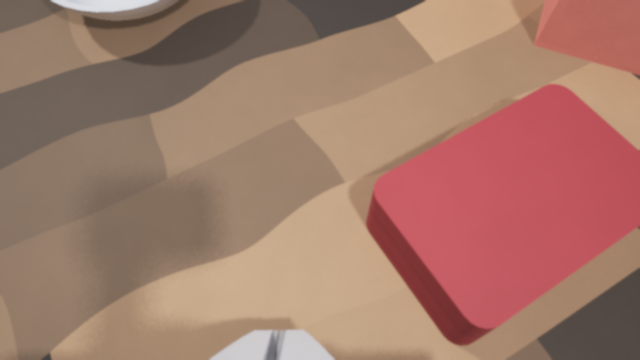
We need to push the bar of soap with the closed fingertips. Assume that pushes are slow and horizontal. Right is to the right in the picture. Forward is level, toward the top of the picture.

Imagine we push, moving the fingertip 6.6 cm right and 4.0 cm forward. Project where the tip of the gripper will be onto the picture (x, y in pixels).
(481, 224)

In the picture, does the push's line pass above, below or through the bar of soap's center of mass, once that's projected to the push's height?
Through it

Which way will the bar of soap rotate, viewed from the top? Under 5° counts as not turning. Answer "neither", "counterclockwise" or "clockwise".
neither

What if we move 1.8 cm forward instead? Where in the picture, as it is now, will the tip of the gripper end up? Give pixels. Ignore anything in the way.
(282, 289)

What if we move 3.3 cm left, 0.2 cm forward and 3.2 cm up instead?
(127, 315)
